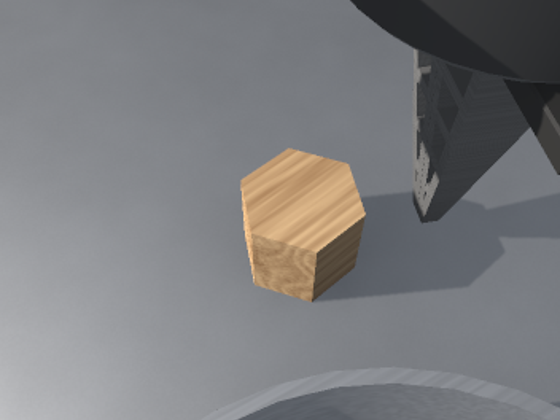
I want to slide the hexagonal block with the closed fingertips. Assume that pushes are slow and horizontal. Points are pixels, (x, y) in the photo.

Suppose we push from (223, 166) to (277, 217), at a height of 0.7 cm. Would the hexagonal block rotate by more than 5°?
No
